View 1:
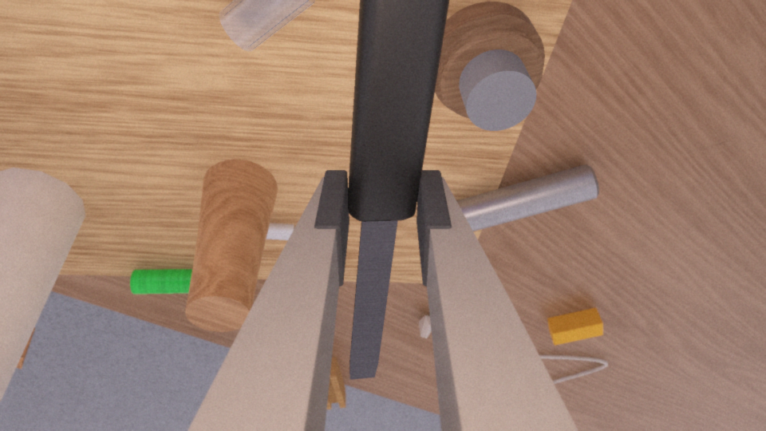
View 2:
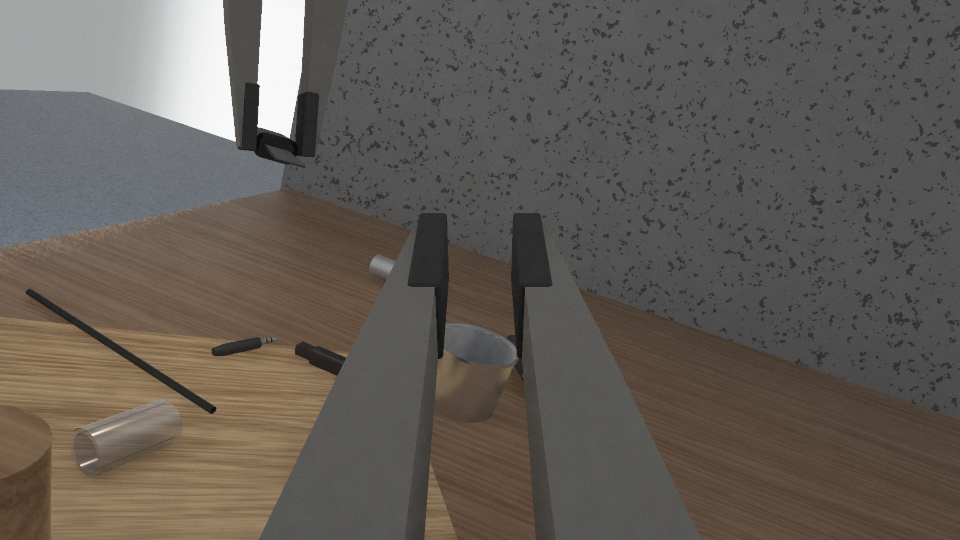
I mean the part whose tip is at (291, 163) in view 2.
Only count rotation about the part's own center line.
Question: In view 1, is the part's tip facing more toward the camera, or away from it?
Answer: away
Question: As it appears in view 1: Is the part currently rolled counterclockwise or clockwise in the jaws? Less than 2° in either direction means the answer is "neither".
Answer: counterclockwise
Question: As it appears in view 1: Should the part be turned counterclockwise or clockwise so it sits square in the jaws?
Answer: clockwise
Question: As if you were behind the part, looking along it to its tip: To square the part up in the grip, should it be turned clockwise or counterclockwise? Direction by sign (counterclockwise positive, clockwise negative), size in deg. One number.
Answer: -9.8
